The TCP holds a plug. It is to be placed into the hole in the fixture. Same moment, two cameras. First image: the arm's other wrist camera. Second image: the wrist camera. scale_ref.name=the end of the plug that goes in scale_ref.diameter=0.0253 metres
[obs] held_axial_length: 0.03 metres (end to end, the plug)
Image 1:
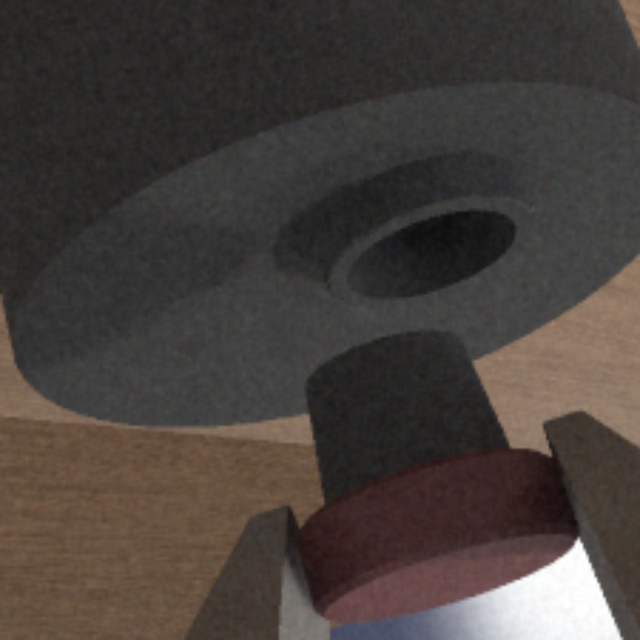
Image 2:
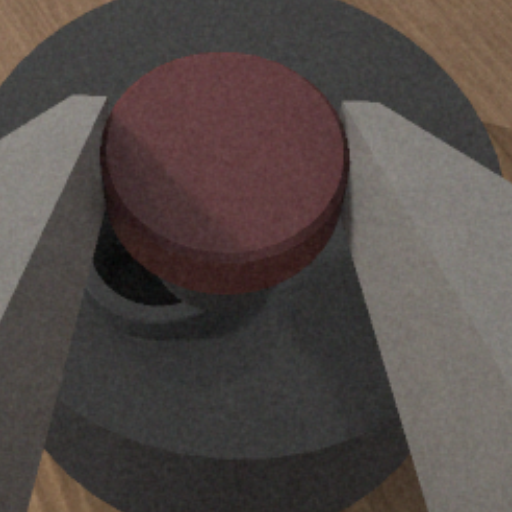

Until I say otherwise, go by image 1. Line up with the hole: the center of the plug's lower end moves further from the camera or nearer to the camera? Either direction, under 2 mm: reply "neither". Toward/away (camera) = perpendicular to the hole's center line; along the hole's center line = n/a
Further
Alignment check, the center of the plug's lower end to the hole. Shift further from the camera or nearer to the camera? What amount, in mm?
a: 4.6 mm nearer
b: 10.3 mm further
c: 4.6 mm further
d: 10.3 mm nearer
b
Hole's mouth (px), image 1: (431, 256)
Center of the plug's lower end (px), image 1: (384, 368)
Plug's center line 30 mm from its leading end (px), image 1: (449, 579)
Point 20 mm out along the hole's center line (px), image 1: (472, 380)
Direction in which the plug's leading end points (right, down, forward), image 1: [-0.26, -0.90, 0.34]
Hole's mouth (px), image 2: (159, 240)
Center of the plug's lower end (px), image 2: (219, 247)
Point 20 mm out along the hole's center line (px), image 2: (156, 183)
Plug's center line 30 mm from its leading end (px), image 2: (224, 146)
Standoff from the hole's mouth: 17.9 mm
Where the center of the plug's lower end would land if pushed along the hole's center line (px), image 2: (217, 295)
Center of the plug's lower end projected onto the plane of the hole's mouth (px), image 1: (348, 253)
